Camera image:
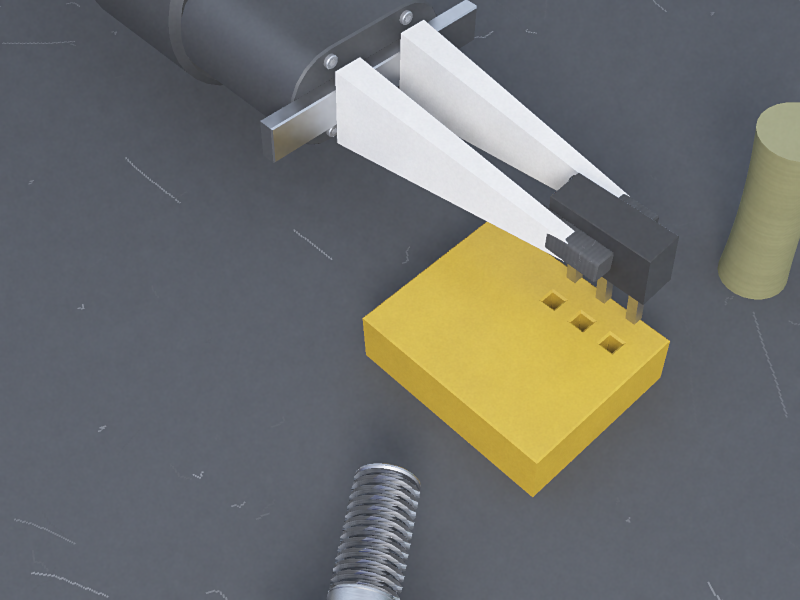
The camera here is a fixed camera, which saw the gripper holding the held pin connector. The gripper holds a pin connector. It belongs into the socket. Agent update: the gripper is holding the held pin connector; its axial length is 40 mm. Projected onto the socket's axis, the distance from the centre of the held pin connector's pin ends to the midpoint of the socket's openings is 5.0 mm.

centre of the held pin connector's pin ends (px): [603, 297]
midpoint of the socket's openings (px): [582, 320]
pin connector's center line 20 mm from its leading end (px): [608, 257]
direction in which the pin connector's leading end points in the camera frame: [0.07, 0.60, 0.80]
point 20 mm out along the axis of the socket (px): [588, 282]
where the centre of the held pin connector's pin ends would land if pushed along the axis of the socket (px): [601, 306]
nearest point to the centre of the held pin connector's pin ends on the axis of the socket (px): [583, 311]
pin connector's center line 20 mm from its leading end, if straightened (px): [610, 257]

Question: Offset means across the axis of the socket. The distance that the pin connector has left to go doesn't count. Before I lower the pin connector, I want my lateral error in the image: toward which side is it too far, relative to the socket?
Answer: The right.

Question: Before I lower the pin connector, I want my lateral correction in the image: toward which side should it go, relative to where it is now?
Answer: The left.

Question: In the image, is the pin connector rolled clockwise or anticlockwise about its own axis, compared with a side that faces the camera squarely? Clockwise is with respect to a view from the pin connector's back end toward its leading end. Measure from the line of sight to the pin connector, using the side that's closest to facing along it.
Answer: clockwise

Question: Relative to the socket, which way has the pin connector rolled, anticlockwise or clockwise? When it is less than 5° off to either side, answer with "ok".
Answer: ok

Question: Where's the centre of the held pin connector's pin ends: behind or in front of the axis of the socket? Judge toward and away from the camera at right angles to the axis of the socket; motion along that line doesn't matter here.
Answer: behind

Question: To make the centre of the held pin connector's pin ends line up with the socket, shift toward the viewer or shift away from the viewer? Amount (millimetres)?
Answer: 6.8 mm toward

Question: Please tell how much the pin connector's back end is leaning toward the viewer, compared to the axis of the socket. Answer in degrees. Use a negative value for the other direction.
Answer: 1

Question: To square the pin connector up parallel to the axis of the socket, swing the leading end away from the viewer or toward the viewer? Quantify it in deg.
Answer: 1° toward

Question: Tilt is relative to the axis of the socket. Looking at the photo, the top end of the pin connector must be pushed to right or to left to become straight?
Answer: right

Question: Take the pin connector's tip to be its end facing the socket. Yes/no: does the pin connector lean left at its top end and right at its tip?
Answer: yes
